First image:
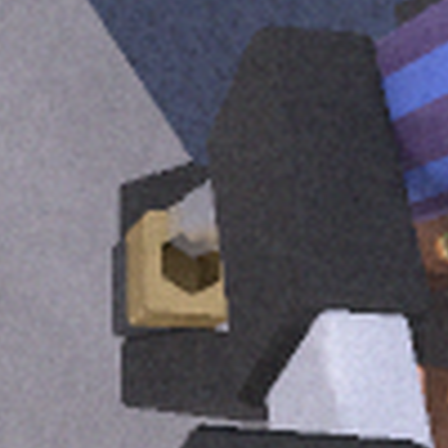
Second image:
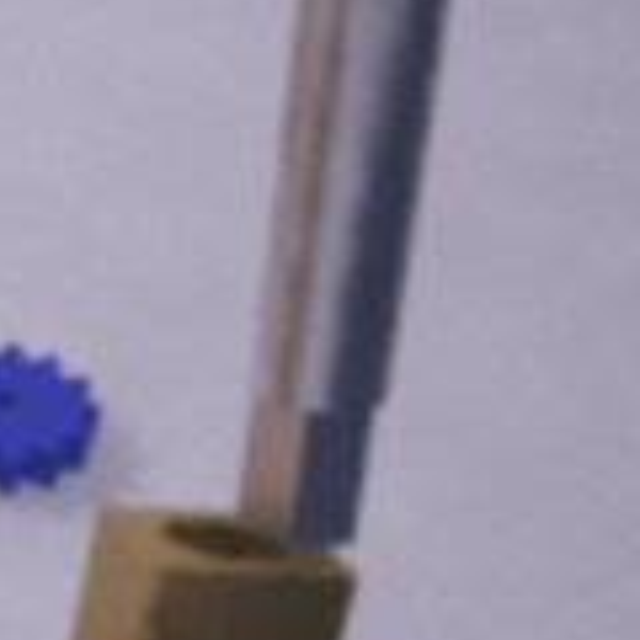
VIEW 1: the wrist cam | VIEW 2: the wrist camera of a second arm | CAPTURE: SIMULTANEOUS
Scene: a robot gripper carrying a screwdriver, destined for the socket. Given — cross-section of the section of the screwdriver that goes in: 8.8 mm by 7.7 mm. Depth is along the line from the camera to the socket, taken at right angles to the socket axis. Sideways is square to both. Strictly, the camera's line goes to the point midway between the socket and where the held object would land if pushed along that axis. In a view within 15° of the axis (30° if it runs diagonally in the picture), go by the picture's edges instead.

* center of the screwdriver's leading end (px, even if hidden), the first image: [193, 227]
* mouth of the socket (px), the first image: [190, 262]
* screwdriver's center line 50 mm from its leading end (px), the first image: [312, 171]
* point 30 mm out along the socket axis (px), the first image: [253, 212]
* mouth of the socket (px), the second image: [223, 539]
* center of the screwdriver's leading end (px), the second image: [296, 532]
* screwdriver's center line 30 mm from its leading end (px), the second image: [361, 86]
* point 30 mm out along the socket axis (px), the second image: [329, 96]
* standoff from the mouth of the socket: 0.9 mm
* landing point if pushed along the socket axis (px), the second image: [293, 544]
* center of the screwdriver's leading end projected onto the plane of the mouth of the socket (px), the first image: [191, 228]
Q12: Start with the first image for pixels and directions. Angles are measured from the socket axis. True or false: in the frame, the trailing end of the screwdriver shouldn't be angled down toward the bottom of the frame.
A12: True
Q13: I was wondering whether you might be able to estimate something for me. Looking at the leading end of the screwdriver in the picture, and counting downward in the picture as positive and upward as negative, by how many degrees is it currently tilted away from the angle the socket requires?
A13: -6°
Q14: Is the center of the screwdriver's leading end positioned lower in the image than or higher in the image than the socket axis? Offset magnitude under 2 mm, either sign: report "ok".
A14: higher
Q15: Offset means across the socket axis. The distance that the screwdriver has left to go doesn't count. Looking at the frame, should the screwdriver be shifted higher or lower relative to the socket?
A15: Lower
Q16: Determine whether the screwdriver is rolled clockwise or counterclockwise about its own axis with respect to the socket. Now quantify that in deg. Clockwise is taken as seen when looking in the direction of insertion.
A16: clockwise, 1°
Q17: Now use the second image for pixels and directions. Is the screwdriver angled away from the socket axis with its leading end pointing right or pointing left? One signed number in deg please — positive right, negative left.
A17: +5
